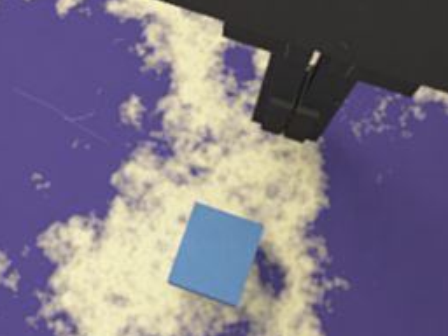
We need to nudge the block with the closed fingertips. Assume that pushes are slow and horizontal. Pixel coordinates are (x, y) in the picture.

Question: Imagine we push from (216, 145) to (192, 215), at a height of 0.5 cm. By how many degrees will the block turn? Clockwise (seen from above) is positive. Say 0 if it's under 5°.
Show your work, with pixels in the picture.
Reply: In the picture, it goes mostly down.
The center of mass is at (215, 255).
The push's line passes left of the center of mass.
Pushing down, left of the center of mass, turns it counterclockwise.
Answer: -15
